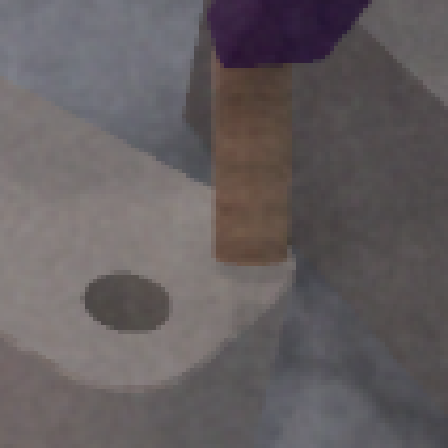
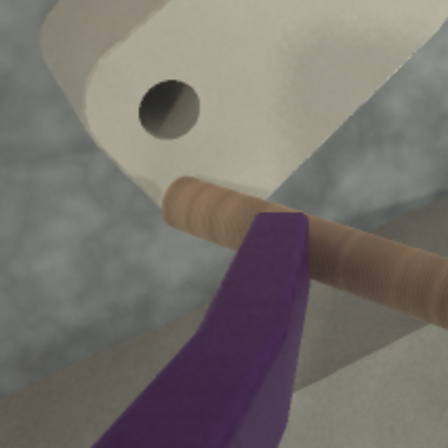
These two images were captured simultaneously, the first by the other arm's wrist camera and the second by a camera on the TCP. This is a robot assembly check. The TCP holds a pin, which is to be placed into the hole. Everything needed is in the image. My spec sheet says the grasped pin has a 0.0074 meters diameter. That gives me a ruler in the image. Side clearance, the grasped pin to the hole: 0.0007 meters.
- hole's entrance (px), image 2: (169, 110)

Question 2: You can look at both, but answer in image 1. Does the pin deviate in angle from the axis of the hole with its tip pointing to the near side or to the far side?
near side

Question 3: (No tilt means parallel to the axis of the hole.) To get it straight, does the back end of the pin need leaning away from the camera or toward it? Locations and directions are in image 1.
Toward the camera

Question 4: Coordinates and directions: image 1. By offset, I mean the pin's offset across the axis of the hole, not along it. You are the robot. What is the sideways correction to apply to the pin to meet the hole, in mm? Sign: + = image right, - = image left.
-11 mm

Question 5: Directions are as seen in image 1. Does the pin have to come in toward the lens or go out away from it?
in

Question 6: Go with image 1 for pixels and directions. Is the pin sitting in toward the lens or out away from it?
out
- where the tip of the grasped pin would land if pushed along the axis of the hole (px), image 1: (243, 291)
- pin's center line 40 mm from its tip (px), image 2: (417, 283)
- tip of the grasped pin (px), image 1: (251, 256)
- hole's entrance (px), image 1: (127, 302)
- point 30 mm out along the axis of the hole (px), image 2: (235, 177)
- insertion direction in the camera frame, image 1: [-0.05, 0.77, 0.64]
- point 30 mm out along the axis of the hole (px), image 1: (170, 55)
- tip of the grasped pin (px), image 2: (181, 201)
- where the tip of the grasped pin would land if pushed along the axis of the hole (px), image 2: (173, 190)

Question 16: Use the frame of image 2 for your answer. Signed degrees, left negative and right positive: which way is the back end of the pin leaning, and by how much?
+26.9°

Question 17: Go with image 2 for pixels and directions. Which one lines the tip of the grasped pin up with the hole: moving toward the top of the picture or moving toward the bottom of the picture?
up

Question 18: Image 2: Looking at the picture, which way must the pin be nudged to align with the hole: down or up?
Up
